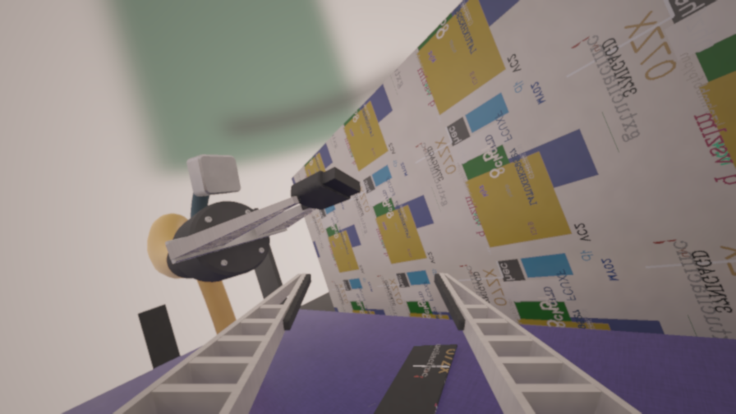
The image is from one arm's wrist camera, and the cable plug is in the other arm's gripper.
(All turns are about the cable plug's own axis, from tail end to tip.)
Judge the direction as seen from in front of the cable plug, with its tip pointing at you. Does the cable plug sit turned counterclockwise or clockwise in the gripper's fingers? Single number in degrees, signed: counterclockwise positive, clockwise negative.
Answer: -27

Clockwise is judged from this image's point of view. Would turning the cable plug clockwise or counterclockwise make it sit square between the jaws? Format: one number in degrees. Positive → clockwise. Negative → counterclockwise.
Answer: -27
